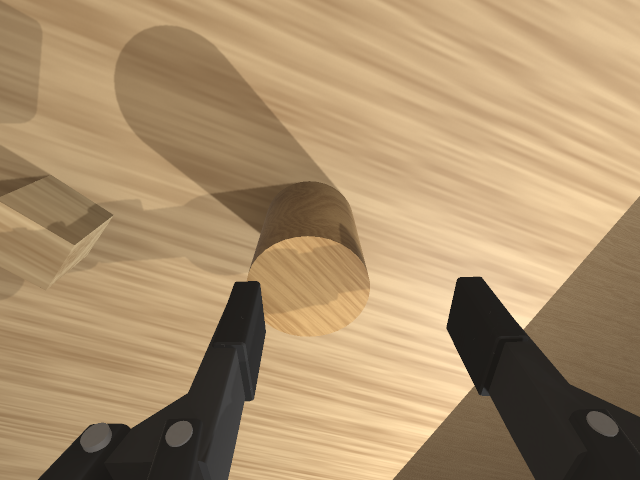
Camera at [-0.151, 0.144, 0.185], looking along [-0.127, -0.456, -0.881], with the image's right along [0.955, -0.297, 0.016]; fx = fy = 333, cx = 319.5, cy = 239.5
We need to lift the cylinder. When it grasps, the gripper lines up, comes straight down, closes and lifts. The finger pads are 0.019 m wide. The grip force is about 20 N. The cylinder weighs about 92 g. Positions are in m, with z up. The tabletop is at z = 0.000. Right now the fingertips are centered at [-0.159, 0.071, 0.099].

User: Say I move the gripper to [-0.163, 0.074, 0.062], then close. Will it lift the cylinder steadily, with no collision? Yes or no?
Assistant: No
